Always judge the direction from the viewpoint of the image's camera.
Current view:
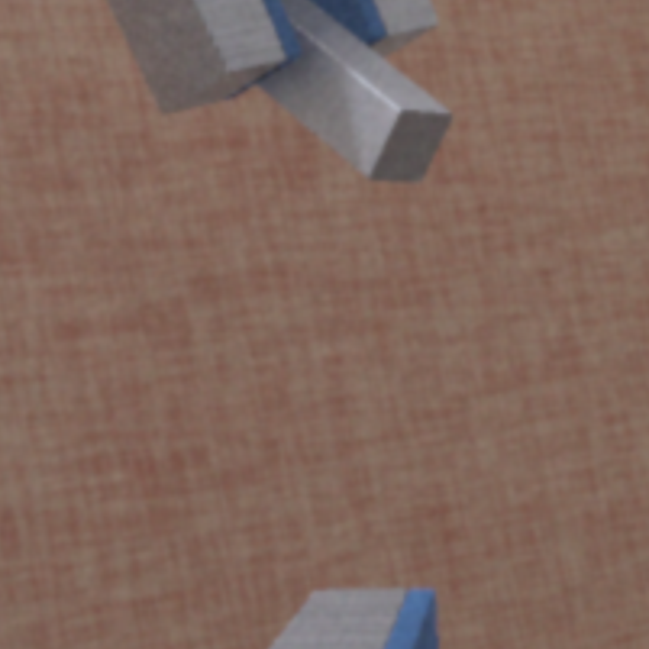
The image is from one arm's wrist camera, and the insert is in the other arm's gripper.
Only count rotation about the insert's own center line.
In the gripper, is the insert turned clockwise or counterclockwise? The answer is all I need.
clockwise

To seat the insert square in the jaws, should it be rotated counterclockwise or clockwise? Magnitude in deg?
counterclockwise, 15 degrees
